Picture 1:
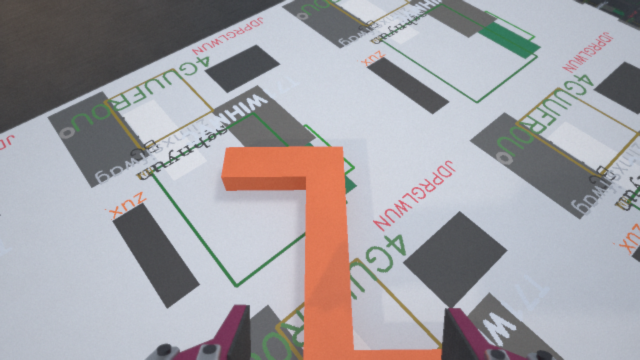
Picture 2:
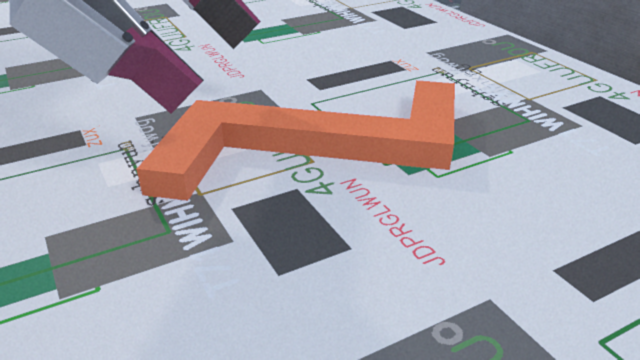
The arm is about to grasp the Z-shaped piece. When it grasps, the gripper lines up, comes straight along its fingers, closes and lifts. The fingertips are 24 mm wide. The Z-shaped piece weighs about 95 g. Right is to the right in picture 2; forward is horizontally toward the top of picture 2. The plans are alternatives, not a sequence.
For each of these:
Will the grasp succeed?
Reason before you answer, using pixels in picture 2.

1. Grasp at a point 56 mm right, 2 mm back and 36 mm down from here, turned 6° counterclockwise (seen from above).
Open fingertips: (314, 160) and (331, 93)
Their height above the table: 13 mm
Way in: clear.
The fingers overlap it by 16 mm from their tips.
Width at the pads: 25 mm
Once gripped, the pads press on it head-on.
Weight: about 95 g
Center of mass: (316, 133)
The pads can hold that.
Answer: Yes.

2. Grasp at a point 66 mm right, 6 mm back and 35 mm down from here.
Open fingertips: (325, 162) and (353, 95)
Their height above the table: 14 mm
Way in: clear.
The fingers overlap it by 15 mm from their tips.
Width at the pads: 24 mm
Once gripped, the pads press on it head-on.
Weight: about 95 g
Center of mass: (316, 133)
The pads can hold that.
Answer: Yes.

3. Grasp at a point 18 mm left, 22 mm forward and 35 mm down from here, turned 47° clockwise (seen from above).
Open fingertips: (136, 119) and (263, 88)
Their height above the table: 15 mm
Way in: clear.
The fingers overlap it by 3 mm from their tips.
They meet a corner or a slope.
That's too steep for friction to hold.
Answer: No.

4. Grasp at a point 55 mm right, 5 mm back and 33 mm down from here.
Open fingertips: (305, 157) and (336, 91)
Their height above the table: 16 mm
Way in: clear.
The fingers overlap it by 12 mm from their tips.
Width at the pads: 24 mm
Once gripped, the pads press on it head-on.
Weight: about 95 g
Center of mass: (316, 133)
The pads can hold that.
Answer: Yes.

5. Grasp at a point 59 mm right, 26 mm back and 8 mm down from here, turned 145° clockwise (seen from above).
Open fingertips: (302, 69) and (365, 133)
Their height above the table: 41 mm
Way in: clear.
Between the pads: nothing. They close 23 mm short of it.
Answer: No.

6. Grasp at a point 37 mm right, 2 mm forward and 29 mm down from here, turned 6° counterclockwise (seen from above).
Open fingertips: (276, 143) and (301, 79)
Their height above the table: 21 mm
Way in: clear.
The fingers overlap it by 5 mm from their tips.
Width at the pads: 25 mm
Once gripped, the pads press on it about 5° from head-on.
Weight: about 95 g
Center of mass: (316, 133)
The pads can hold that.
Answer: Yes.
